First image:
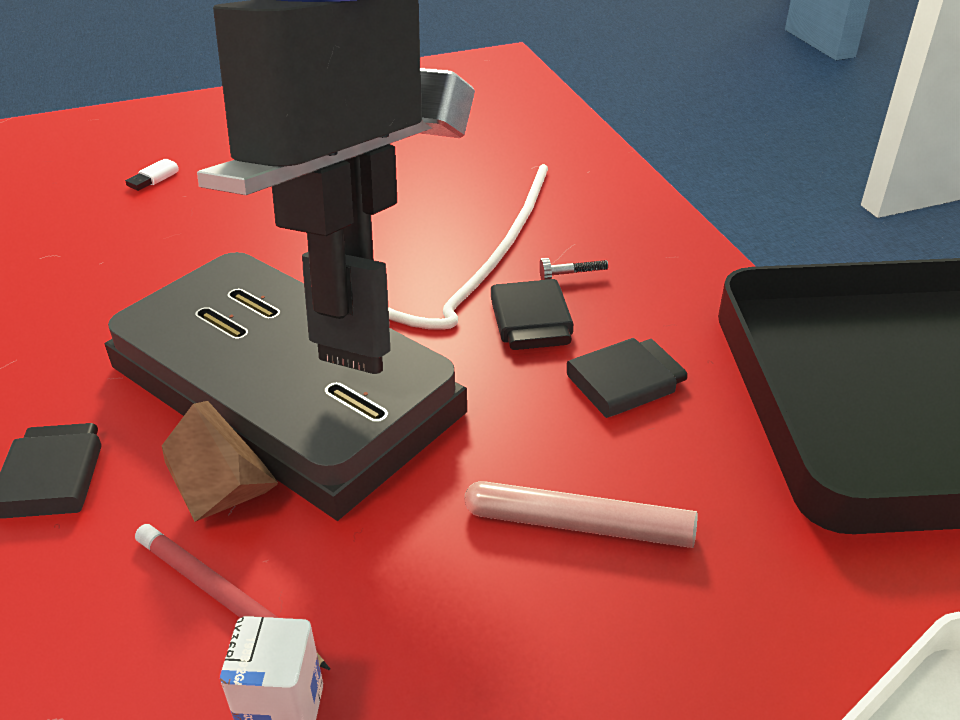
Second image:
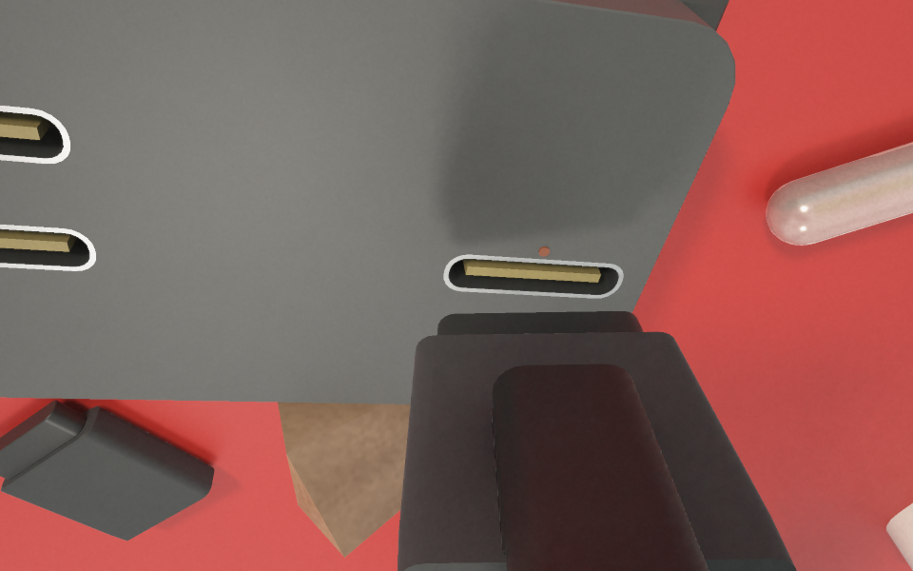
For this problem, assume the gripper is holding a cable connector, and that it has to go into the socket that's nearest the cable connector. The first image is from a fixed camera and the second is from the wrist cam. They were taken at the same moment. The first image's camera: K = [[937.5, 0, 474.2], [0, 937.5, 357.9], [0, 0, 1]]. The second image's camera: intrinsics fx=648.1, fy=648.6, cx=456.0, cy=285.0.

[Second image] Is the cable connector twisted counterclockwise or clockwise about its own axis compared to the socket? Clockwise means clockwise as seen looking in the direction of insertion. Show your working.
Across its leading end, its midline runs from [438, 330] to [637, 327]
Matched to the socket, that would run from [439, 315] to [634, 341]
So it's rolled about 10° counterclockwise
Answer: counterclockwise
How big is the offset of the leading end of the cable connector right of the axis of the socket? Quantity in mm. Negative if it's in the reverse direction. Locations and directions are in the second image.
-2.2
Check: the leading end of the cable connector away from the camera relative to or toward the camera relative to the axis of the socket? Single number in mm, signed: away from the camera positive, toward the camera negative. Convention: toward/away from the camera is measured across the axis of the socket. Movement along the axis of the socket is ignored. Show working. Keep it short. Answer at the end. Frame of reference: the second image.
The second image: leading end at [537, 328], socket at [535, 277]
The first image: leading end at [350, 364], socket at [355, 401]
Let g be the gap along the axis, d the offset away from the second image's camera, and s the offset to the right in the second image
s ≈ -2.2 mm
In the second image it looks 8.1 mm out along the axis: 0.67 g + 0.74 d + 0.01 s = 8.1
In the first image it looks 16.4 mm out along the axis: 0.75 g - 0.62 d - 0.26 s = 16.4
Solving: g = 17.3 mm, d = -4.7 mm
Answer: -4.7
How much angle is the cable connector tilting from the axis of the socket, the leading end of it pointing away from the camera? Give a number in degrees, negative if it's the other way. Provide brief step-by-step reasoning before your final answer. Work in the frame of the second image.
If it were straight, the cable connector would be seen about 47° from end-on
It's seen about 33° from end-on
Its rear end leans 47 - 33 = 14° toward the camera, so its leading end points away from the camera
Answer: 14
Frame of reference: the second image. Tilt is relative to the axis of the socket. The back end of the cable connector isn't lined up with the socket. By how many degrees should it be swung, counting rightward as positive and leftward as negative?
+2°
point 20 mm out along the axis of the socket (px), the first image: [351, 367]
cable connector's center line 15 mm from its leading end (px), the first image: [348, 332]
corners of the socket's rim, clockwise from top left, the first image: [324, 390], [335, 382], [388, 412], [377, 421]
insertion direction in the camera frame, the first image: [0.01, 0.77, 0.64]
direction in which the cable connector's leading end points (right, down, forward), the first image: [0.00, 0.90, 0.43]
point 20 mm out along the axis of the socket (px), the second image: [560, 355]
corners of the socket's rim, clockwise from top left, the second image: [452, 257], [622, 268], [611, 295], [446, 286]
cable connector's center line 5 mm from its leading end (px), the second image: [541, 346]
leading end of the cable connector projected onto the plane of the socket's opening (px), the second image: [517, 262]
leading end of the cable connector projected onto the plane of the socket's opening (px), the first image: [354, 393]
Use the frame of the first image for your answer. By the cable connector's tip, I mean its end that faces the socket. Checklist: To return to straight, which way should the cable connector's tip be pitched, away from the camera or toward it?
The tip should be pitched 14° away from the camera.
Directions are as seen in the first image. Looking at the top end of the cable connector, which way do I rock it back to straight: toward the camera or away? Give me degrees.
Toward the camera, 14°
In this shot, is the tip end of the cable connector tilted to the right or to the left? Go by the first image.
It's tilted to the left.
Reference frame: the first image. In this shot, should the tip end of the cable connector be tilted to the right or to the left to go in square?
It should be tilted to the right.
